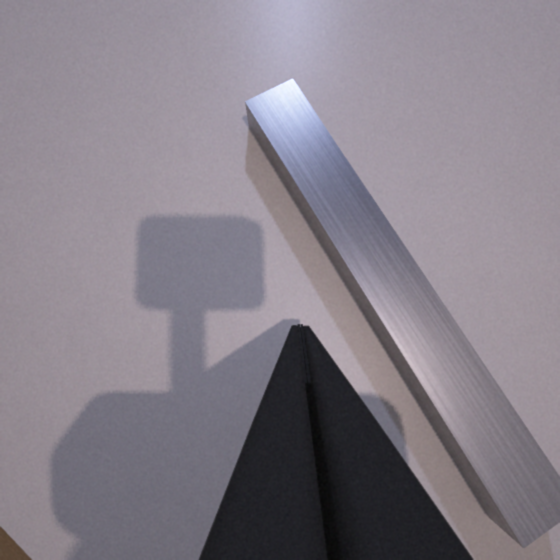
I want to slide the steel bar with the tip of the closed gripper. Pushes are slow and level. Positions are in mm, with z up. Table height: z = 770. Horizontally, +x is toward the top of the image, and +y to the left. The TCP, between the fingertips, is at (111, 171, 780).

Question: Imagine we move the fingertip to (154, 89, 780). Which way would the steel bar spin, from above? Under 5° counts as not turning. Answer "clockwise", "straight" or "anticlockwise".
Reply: anticlockwise
